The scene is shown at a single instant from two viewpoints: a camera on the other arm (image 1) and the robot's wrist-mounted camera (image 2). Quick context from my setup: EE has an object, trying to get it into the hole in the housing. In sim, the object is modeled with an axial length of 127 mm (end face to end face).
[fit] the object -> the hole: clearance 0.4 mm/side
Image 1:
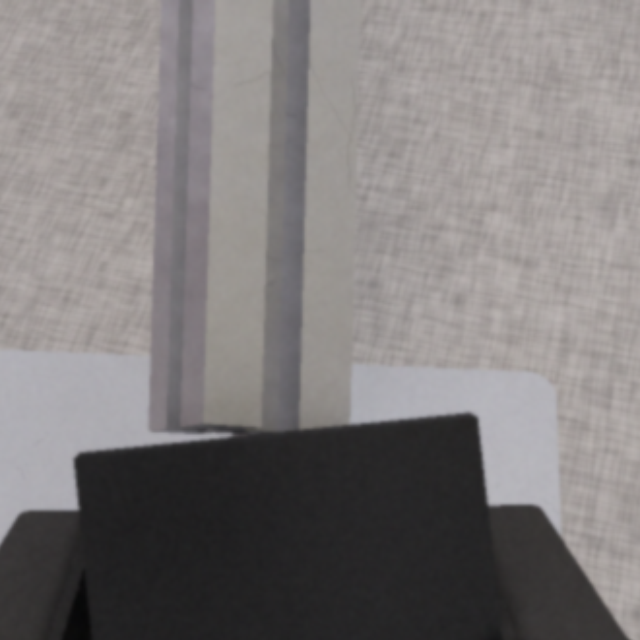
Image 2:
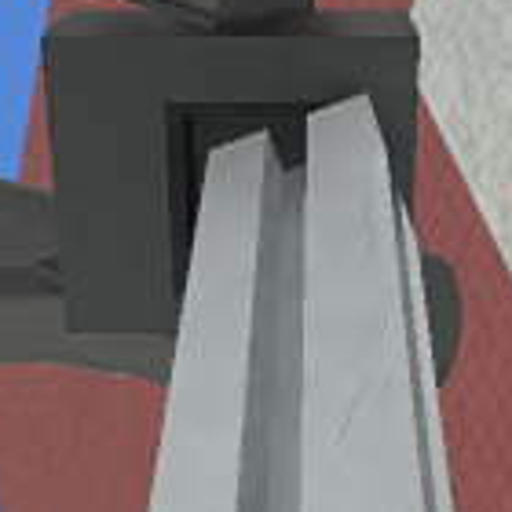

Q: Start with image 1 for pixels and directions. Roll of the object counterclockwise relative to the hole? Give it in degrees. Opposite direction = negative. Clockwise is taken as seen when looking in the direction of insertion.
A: +20

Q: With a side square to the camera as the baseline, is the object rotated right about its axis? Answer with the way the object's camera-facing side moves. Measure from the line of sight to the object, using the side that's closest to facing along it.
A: yes

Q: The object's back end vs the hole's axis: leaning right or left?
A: right

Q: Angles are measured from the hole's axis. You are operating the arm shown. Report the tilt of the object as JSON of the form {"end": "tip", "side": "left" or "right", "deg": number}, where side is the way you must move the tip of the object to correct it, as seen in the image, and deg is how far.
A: {"end": "tip", "side": "right", "deg": 8}

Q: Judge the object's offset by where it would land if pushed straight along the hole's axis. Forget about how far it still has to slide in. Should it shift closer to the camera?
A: Yes

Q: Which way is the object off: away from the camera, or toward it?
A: away

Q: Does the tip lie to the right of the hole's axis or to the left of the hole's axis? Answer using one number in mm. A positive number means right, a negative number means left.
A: -2.1

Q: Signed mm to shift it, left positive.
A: -2.1 mm

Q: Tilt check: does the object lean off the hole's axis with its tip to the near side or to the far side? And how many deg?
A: 0 degrees
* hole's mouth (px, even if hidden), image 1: [262, 445]
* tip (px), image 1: [244, 432]
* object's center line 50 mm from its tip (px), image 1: [255, 59]
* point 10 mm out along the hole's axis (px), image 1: [253, 365]
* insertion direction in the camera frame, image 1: [0.11, 0.99, -0.01]
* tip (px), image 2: [315, 198]
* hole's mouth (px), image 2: [268, 205]
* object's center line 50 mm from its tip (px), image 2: [314, 401]
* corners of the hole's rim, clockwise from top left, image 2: [181, 118], [352, 118], [349, 287], [188, 287]
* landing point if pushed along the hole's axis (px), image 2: [315, 194]
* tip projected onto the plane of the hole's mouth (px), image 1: [246, 448]

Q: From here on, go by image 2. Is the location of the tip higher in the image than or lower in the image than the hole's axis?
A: higher

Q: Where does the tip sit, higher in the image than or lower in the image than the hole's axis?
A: higher
